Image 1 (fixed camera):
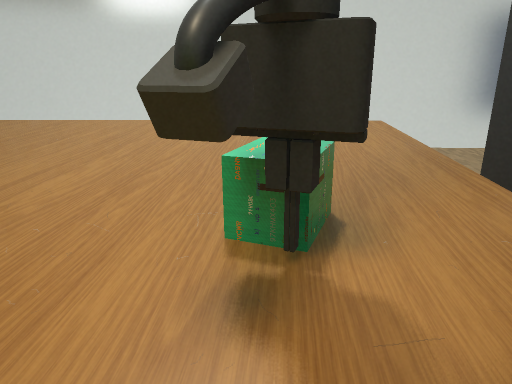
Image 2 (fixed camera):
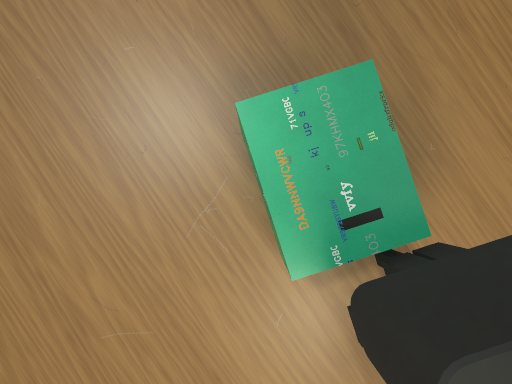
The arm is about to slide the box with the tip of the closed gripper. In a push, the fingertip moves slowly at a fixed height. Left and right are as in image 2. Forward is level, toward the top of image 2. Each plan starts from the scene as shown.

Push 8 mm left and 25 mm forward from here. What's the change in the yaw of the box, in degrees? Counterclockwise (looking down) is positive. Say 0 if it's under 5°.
6

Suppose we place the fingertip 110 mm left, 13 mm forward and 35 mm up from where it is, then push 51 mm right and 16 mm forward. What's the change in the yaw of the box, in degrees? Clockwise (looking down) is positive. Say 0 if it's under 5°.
-7

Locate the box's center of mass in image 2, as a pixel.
[318, 174]

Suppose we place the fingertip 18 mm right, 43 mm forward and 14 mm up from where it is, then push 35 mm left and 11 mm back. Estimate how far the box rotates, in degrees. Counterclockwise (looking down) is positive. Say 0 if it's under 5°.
-16

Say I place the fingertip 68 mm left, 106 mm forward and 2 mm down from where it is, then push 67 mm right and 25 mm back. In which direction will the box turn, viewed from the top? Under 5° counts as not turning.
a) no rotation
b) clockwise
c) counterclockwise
b

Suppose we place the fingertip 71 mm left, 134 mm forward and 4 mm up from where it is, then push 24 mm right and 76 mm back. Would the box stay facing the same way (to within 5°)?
Yes

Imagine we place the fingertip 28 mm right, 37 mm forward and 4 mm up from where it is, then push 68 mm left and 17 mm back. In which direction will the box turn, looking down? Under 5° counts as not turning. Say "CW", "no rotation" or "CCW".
CW

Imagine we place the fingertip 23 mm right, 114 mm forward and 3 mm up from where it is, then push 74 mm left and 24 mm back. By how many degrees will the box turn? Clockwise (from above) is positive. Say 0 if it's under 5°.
-35

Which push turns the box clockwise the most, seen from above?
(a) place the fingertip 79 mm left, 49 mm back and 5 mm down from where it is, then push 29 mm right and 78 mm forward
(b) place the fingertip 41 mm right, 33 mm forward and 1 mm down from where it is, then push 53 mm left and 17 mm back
(b)

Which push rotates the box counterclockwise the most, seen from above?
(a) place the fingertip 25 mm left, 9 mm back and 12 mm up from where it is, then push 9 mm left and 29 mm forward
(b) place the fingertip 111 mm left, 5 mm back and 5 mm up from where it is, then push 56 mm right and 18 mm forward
(b)
